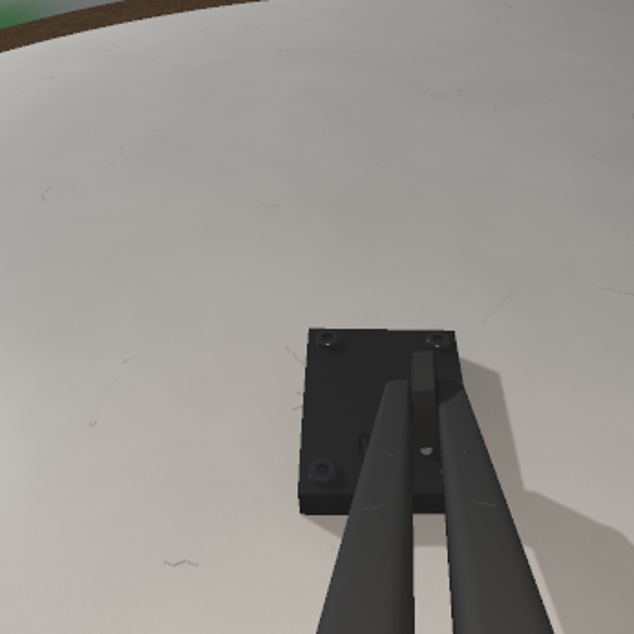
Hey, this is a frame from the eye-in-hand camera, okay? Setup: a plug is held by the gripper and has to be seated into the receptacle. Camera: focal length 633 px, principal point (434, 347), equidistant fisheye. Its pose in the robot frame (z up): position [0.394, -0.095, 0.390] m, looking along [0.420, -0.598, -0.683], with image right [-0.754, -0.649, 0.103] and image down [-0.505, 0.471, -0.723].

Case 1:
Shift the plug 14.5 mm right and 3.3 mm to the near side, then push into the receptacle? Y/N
No. That move goes the wrong way. Tilt the plug's upper end 7 degrees right, pivoting on its tip. Turn it 3 degrees counterclockwise, as seen from its upper end. Move the plug 14.5 mm left and 3.3 mm to the near side. Then slide it straight in.
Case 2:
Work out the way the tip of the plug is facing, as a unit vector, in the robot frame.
[-0.07, -0.10, -0.99]
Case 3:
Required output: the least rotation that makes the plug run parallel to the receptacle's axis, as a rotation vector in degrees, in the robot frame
[5, -4, 0]
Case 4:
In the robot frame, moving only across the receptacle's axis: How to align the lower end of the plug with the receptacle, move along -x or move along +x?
+x
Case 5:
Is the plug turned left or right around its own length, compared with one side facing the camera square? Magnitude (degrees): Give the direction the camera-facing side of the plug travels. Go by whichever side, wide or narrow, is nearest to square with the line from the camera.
0 degrees
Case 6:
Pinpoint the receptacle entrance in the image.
(364, 447)
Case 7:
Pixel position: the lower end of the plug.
(426, 441)
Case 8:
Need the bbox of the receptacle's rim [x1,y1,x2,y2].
[358, 433, 371, 462]
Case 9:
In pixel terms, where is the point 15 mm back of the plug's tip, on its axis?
(424, 401)
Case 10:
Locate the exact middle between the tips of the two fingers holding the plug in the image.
(424, 386)
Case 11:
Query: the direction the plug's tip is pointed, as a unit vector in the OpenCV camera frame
[0.01, 0.71, 0.71]
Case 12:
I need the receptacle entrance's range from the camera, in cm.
15.1 cm
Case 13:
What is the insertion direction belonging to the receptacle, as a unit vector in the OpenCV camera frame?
[-0.10, 0.72, 0.68]
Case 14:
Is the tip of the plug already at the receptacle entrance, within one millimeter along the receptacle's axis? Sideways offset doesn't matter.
Yes
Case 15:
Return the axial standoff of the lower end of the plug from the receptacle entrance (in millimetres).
0.3
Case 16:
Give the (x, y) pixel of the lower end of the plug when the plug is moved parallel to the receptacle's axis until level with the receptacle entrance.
(426, 442)
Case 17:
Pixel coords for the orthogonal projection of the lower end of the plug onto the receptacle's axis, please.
(364, 446)
